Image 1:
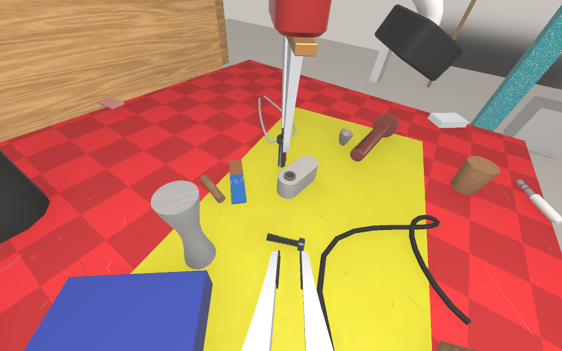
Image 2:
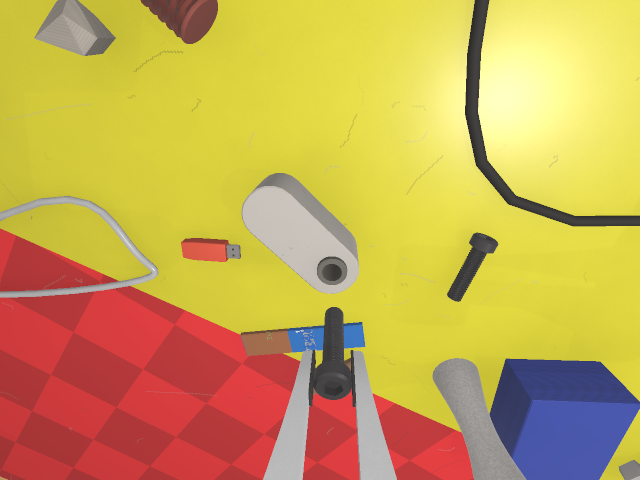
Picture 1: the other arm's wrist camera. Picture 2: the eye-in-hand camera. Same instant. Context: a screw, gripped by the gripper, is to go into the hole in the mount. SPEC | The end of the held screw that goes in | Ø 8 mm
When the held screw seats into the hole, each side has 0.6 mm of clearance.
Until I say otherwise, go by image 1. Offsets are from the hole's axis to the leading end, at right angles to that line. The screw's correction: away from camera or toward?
Away from the camera.

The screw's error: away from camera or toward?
Toward the camera.

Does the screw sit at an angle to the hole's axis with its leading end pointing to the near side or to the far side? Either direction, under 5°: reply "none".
none
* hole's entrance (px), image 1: (289, 174)
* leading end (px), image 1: (281, 165)
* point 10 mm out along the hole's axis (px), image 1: (290, 168)
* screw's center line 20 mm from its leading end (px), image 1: (282, 150)
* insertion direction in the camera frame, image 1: [-0.06, 0.72, 0.69]
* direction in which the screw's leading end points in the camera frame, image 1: [-0.05, 0.71, 0.70]
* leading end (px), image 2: (334, 313)
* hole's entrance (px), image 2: (331, 272)
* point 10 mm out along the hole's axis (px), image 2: (331, 284)
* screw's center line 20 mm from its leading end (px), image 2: (333, 348)
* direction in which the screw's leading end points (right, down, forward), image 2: [0.05, -0.43, 0.90]
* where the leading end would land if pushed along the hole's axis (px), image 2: (334, 292)
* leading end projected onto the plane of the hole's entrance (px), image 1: (280, 175)
